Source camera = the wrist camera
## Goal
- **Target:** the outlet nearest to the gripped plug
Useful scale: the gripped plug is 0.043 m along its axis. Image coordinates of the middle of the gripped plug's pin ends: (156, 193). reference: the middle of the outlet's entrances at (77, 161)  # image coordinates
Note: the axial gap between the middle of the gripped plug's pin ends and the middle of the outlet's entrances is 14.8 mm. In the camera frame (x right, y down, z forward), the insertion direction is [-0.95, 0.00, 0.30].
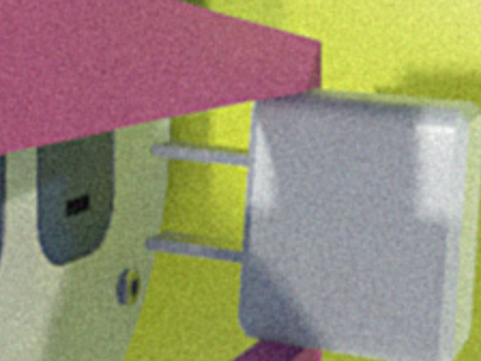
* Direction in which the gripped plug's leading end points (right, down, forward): [-0.95, -0.07, 0.30]
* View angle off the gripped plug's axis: 66 degrees
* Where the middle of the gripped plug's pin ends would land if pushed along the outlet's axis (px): (61, 188)
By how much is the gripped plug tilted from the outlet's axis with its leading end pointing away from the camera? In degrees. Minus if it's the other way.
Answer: -1
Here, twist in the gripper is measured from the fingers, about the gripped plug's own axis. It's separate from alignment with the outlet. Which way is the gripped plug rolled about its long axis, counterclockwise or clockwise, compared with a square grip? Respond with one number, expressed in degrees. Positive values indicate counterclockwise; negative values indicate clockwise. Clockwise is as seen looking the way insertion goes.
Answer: 0
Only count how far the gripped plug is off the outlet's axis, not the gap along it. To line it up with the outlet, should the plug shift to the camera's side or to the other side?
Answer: the other side
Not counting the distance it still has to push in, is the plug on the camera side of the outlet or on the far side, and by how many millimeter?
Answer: On the camera side, 4.2 mm.
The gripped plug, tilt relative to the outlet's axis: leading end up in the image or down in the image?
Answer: Up
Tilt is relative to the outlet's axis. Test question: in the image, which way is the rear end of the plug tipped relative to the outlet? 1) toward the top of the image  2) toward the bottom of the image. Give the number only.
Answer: 2
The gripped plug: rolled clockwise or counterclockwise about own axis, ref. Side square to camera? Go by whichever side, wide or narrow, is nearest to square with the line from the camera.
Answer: Counterclockwise
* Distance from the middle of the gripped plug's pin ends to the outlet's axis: 5.7 mm
